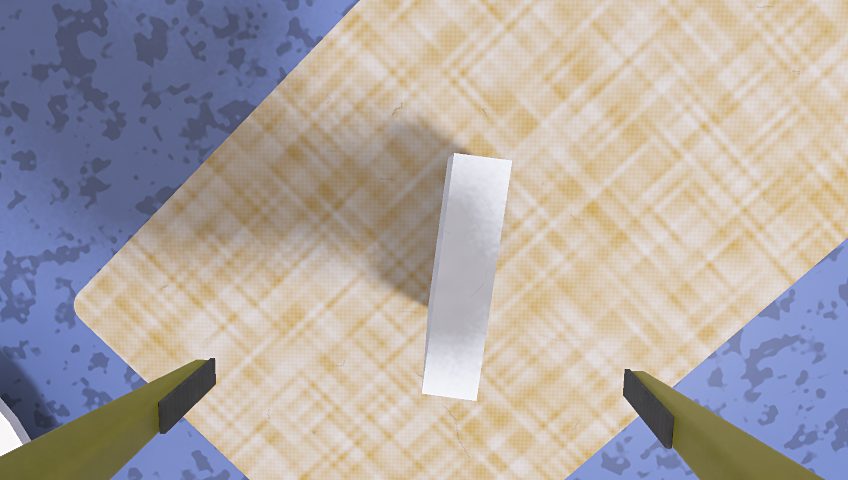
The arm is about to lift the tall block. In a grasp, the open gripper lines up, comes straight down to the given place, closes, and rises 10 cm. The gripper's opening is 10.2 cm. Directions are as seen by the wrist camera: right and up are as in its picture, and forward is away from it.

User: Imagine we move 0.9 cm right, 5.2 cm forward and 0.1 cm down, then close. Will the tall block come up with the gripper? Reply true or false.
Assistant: true

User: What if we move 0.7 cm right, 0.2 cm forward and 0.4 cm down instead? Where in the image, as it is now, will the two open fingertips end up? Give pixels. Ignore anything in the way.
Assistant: [247, 383] and [649, 393]

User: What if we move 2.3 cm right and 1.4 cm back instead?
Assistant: [295, 386] and [752, 398]

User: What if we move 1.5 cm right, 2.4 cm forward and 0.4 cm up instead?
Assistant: [298, 339] and [647, 348]
